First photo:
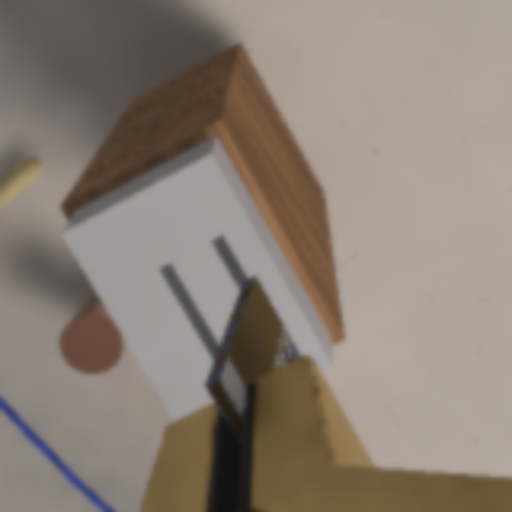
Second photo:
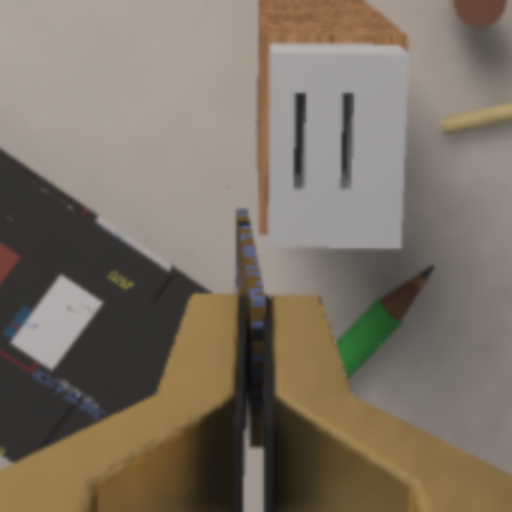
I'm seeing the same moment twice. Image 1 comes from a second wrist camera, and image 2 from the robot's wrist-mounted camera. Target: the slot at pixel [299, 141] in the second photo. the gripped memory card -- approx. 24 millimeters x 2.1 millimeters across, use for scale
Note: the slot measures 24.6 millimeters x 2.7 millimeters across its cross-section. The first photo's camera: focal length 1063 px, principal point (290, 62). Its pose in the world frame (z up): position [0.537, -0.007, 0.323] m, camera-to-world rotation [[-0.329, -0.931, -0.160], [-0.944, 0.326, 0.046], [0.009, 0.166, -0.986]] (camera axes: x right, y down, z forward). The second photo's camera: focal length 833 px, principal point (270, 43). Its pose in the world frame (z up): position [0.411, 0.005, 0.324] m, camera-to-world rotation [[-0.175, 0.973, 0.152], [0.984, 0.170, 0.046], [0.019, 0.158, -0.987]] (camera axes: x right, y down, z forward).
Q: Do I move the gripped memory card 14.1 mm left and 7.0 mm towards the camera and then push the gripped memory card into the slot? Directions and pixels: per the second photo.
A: Not yet. That move goes the wrong way. Swing the gripped memory card's back end 5° left and 3° towards the camera, pivoting on its leading end. Move the gripped memory card 14.1 mm right and 7.0 mm towards the camera. Then slide it straight in.
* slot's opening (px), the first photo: (247, 290)
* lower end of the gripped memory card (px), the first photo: (290, 350)
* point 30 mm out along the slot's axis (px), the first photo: (241, 357)
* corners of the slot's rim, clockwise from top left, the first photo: (210, 241), (222, 235), (283, 339), (271, 345)
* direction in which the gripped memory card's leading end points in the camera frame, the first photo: [0.09, -0.16, 0.98]
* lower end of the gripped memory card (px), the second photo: (241, 270)
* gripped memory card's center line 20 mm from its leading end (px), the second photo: (250, 330)
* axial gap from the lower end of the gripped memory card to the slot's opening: 56.7 mm
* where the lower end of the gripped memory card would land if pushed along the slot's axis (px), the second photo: (244, 173)
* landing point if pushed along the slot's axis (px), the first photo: (288, 223)
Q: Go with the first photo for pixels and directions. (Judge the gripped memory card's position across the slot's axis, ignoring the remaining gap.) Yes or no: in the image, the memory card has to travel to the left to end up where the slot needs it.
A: Yes
